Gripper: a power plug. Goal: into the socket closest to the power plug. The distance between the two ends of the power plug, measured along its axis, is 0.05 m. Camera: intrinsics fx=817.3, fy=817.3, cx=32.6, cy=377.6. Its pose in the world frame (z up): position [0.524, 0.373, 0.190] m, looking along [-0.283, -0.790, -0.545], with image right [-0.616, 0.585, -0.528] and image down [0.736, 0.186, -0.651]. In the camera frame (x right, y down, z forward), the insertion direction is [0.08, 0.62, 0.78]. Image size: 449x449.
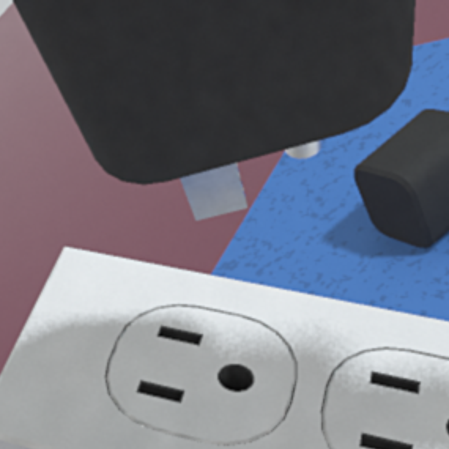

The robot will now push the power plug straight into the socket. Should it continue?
No. Tilt the power plug's tail end 13 degrees right and 20 degrees to the far side, pivoting on its tip. Twist it 20 degrees clockwise, as seen from its tail end. Move the power plug 3 mm left. Then push it straight in.
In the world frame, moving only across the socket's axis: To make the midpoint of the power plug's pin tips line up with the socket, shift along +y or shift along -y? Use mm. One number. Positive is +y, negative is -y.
-3
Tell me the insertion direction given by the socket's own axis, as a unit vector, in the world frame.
[0.18, -0.45, -0.87]
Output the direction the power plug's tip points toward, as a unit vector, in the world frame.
[-0.21, -0.40, -0.89]
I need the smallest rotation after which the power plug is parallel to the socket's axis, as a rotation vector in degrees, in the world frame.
[-3, -21, 10]
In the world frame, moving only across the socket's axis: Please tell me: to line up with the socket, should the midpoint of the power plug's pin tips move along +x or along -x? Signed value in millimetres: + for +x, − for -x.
1
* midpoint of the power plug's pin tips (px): [255, 157]
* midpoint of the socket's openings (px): [200, 369]
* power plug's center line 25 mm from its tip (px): [221, 9]
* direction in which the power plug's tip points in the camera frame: [0.37, 0.35, 0.86]
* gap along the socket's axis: 43 mm
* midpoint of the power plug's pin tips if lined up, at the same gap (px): [227, 154]
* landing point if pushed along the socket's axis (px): [221, 373]
